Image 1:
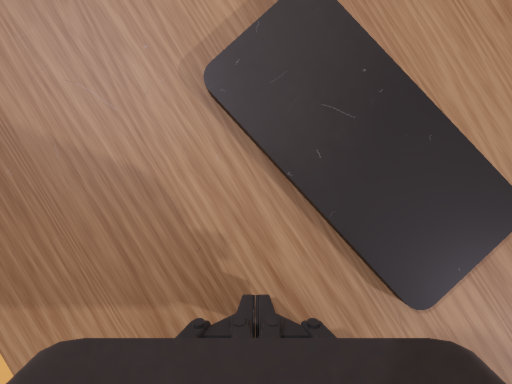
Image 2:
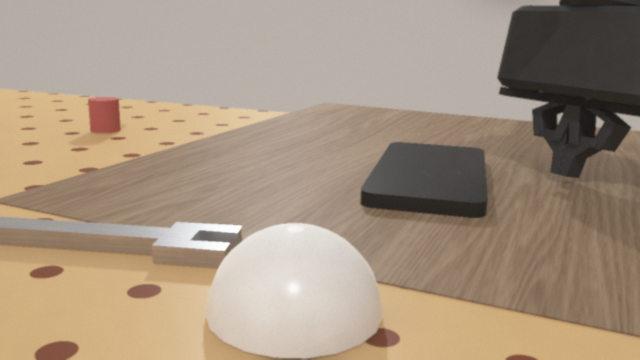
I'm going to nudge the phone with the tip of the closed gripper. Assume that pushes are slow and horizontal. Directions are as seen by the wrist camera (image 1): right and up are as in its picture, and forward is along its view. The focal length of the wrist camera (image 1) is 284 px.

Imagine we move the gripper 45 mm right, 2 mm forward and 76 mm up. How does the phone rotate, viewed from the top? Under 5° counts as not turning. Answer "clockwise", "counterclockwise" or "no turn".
no turn

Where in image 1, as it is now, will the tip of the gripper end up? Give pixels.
(353, 146)

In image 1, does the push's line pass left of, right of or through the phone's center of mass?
Through it
